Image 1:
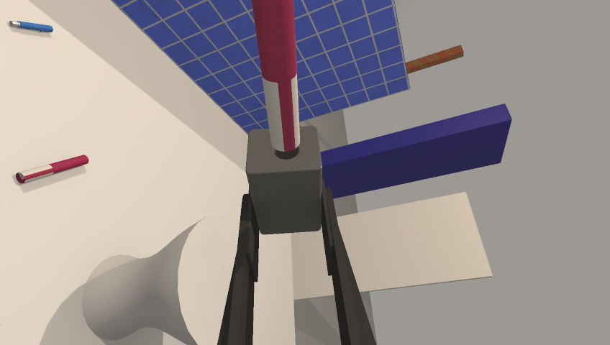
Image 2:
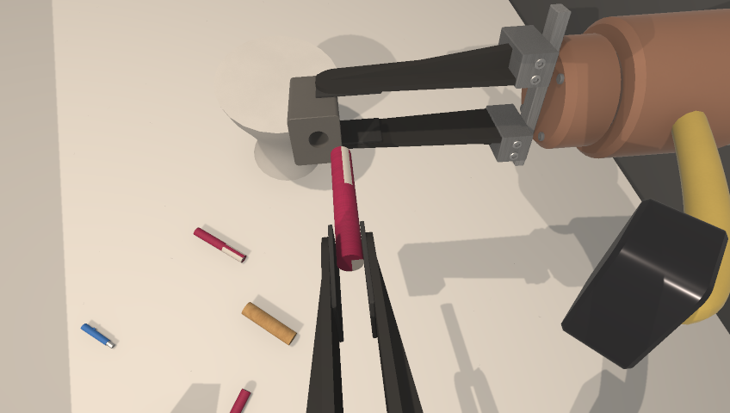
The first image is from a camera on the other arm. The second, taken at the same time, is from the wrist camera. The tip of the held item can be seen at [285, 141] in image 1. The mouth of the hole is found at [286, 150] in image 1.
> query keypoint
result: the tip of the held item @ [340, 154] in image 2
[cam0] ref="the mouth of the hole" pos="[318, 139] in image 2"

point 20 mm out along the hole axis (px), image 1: [282, 107]
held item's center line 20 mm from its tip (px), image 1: [280, 89]
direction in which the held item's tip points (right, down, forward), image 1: [0.02, 0.67, 0.74]
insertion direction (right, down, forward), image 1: [0.03, 0.67, 0.74]
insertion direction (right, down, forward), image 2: [-0.10, -0.70, 0.70]
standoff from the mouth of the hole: 13.8 mm
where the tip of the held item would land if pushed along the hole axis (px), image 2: [339, 137]
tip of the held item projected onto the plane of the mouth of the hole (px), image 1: [288, 169]
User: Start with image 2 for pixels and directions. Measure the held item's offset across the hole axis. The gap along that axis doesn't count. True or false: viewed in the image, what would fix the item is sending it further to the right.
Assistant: False
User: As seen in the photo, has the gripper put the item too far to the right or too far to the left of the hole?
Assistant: It has put it too far to the right.
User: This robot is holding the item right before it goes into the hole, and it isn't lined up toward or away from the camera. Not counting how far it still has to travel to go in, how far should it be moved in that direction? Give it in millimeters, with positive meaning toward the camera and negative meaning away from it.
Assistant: -0.8 mm
